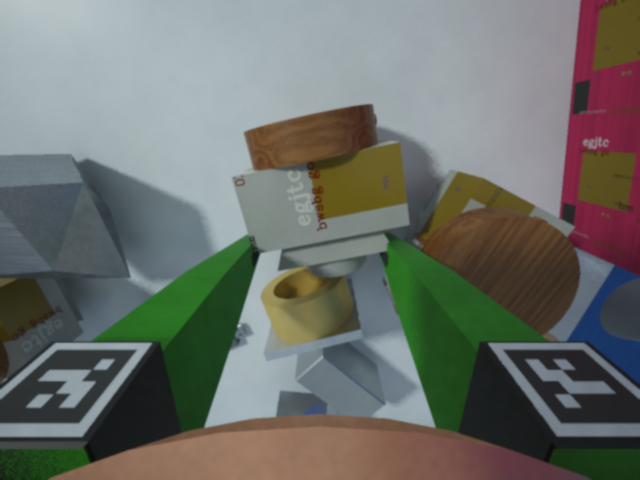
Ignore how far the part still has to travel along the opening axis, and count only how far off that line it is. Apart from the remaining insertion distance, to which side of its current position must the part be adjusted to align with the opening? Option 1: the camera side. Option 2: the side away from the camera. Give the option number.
2
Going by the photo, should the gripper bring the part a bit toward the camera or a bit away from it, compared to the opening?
A bit away from the camera, 3.0 mm.
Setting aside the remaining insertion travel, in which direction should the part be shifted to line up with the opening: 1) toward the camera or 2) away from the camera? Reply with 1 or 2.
2
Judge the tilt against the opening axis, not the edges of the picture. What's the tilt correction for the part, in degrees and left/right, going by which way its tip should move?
5.1° right
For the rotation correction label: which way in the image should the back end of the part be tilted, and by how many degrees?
Left, 5.1°
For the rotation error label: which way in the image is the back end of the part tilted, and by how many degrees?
Right, 5.1°
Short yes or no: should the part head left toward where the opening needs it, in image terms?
Yes
